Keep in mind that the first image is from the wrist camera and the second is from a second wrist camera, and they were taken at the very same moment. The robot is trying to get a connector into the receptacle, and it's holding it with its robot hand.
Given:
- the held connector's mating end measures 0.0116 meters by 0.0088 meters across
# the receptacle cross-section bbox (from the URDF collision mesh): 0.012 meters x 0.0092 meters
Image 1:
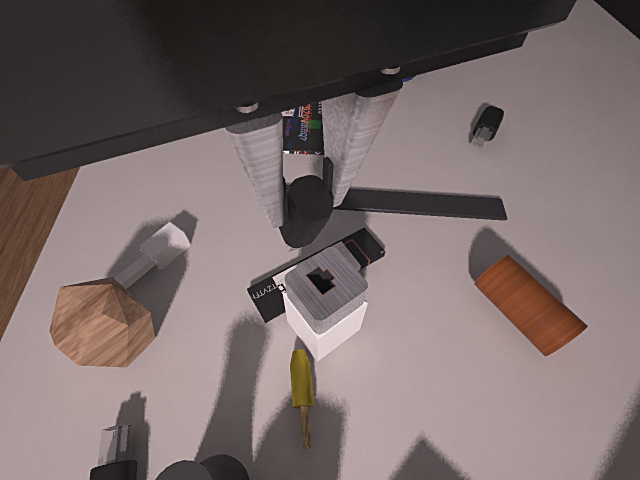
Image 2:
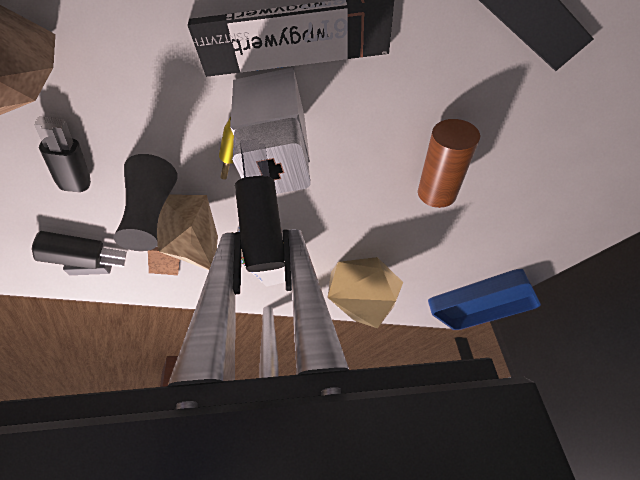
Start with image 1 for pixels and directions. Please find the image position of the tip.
(290, 238)

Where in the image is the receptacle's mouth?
(320, 280)

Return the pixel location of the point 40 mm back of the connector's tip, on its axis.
(308, 203)

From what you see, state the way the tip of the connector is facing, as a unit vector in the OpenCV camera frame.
[-0.23, 0.29, 0.93]

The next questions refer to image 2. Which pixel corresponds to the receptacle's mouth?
(268, 170)

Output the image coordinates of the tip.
(250, 147)

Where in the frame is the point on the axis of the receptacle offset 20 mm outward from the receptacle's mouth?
(269, 205)

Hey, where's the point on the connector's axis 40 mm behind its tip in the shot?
(263, 252)

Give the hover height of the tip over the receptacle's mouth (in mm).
9.1 mm

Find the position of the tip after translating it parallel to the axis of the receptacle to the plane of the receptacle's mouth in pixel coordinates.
(250, 131)

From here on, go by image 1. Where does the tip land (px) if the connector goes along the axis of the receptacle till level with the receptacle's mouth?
(291, 249)

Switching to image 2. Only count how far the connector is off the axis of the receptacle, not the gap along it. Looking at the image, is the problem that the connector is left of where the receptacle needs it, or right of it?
It's left of it.

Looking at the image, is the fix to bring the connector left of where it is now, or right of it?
The fix is to bring it right.

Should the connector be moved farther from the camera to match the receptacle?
Yes

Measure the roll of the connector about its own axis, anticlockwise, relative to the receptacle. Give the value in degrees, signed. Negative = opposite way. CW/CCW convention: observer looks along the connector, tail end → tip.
-12

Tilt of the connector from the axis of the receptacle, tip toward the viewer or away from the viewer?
Toward

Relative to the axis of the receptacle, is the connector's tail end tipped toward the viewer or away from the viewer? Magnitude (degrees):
Away, 20 degrees
